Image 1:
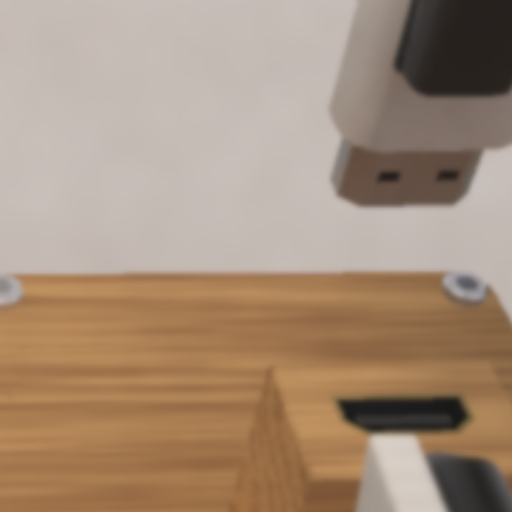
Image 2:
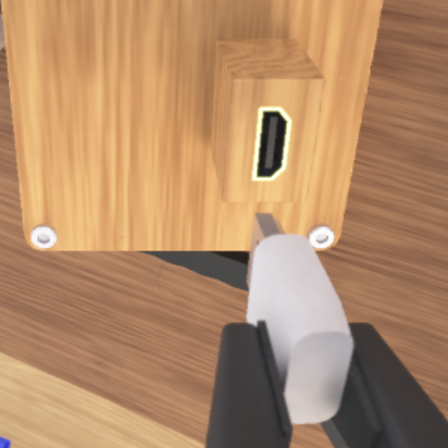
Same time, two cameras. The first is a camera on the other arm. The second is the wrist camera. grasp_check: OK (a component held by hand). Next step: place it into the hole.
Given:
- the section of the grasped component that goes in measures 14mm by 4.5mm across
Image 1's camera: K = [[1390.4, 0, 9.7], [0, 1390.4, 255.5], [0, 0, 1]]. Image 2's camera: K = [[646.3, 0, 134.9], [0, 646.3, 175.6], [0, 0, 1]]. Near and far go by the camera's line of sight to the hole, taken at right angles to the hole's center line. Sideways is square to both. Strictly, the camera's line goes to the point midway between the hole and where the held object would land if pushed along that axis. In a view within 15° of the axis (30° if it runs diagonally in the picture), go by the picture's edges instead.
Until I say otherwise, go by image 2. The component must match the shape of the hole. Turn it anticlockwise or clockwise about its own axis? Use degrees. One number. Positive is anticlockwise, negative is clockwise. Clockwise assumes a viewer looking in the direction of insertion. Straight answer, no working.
0

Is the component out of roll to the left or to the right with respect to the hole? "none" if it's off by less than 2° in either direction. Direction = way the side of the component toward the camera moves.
none

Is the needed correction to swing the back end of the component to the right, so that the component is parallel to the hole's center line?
No

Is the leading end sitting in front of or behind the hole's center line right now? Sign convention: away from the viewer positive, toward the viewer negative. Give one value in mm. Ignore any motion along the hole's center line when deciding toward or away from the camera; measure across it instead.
3.3

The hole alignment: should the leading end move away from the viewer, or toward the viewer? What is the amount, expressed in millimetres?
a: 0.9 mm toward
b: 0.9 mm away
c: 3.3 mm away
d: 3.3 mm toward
d

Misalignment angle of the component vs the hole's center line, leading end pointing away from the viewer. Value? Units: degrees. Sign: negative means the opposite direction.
-3

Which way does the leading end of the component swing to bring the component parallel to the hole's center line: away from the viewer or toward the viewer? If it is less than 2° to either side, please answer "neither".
Away

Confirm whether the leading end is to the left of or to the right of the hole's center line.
Left
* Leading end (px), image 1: [400, 194]
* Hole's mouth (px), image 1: [405, 414]
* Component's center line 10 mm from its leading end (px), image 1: [426, 116]
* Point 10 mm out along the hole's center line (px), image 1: [429, 349]
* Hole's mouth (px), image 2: [272, 144]
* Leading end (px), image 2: [263, 247]
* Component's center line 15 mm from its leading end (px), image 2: [288, 308]
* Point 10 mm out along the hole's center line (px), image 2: [282, 168]
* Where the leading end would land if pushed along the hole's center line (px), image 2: [240, 171]
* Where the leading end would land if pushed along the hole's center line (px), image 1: [340, 379]
